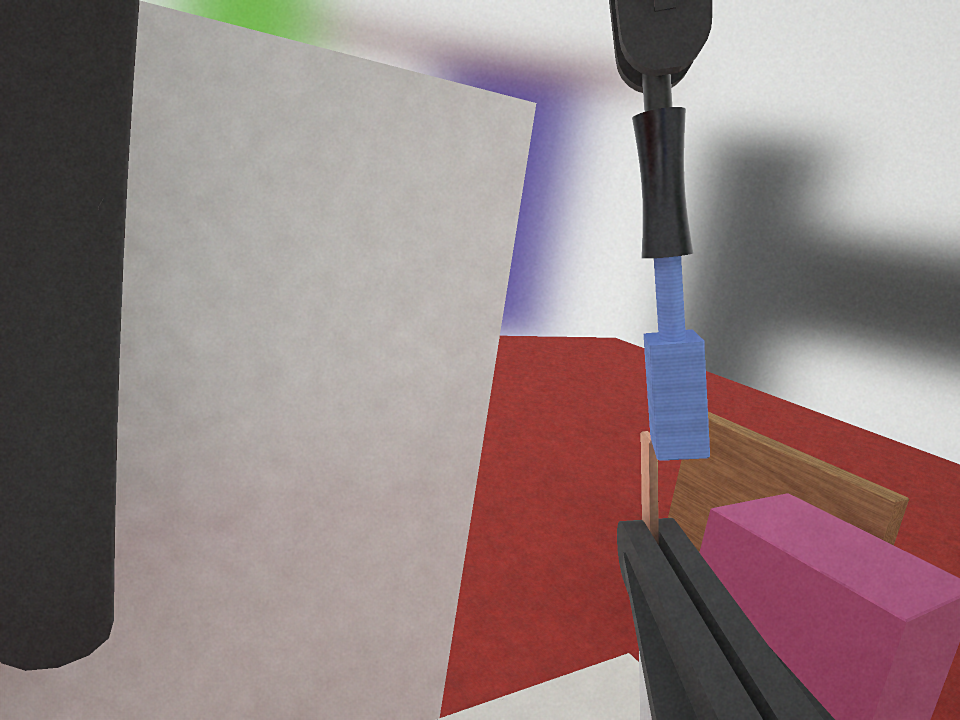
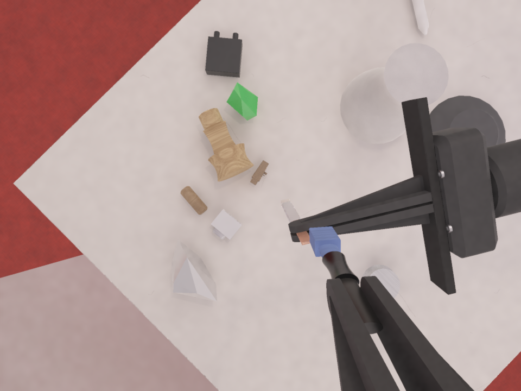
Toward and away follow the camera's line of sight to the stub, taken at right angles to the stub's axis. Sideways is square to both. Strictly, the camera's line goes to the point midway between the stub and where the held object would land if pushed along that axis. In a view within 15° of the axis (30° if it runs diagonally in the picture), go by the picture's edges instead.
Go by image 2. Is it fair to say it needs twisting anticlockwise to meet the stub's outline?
Yes

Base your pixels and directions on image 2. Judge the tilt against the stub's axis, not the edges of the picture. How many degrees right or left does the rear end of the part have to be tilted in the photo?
3° right.

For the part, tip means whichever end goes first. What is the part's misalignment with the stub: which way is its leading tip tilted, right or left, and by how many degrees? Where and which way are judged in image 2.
Right, 3 degrees

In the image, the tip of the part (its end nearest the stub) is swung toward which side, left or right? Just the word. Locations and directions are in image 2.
right

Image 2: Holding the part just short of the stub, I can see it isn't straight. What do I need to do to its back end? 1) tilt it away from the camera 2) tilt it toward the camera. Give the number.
2

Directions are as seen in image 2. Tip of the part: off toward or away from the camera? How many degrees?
Toward, 2°

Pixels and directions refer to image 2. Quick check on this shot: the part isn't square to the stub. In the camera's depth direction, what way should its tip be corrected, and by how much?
Away from the camera, 2°

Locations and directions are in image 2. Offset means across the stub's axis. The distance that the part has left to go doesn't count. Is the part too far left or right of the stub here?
right

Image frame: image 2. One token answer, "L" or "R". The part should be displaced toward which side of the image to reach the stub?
L

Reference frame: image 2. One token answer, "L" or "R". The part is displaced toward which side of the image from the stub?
R
